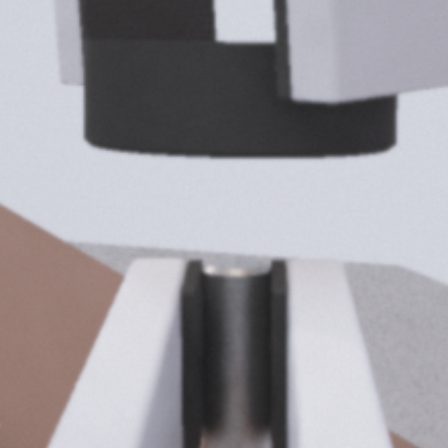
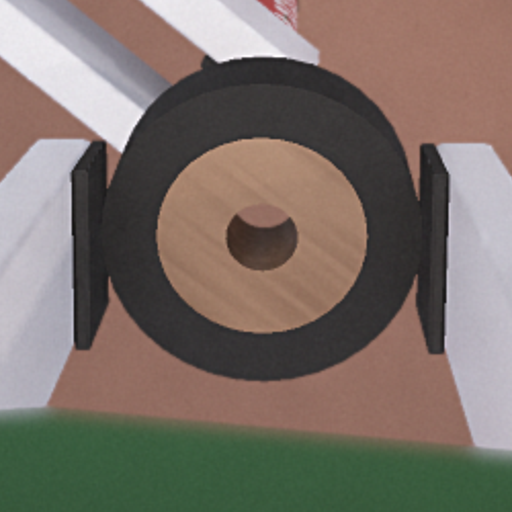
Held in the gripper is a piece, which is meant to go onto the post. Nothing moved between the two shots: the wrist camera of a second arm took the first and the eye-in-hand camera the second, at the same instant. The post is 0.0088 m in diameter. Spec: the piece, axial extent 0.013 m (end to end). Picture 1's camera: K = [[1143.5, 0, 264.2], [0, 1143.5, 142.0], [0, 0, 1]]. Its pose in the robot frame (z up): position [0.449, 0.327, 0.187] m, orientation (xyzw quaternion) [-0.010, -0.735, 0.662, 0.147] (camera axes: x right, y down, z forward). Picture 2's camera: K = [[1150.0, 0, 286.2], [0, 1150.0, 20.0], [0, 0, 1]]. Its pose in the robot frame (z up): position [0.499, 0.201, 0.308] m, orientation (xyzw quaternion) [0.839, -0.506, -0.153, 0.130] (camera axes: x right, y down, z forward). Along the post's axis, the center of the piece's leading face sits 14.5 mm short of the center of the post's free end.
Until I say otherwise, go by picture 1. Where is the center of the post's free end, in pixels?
(236,263)

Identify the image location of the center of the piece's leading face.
(240,145)

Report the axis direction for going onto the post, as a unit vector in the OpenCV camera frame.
[0.00, 1.00, 0.10]

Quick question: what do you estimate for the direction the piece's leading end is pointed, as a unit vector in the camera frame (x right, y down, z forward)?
[-0.02, 1.00, 0.08]

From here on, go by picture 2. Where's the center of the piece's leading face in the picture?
(264,196)

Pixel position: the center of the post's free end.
(243,139)

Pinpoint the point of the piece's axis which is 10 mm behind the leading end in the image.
(262,227)

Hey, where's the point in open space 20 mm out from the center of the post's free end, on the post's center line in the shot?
(236,187)

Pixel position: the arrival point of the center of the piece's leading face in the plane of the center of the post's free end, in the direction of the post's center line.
(266,161)

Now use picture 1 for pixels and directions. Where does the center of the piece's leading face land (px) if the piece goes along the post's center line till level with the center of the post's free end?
(240,255)

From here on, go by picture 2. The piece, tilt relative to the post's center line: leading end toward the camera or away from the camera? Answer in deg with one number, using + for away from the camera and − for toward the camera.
-1

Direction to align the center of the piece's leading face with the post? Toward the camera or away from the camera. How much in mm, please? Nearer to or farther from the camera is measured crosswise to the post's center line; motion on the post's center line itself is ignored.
3.0 mm toward

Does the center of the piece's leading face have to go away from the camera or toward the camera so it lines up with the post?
toward

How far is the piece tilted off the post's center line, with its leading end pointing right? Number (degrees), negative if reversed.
0

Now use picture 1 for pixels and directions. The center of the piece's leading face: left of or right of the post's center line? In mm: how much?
0.5 mm right
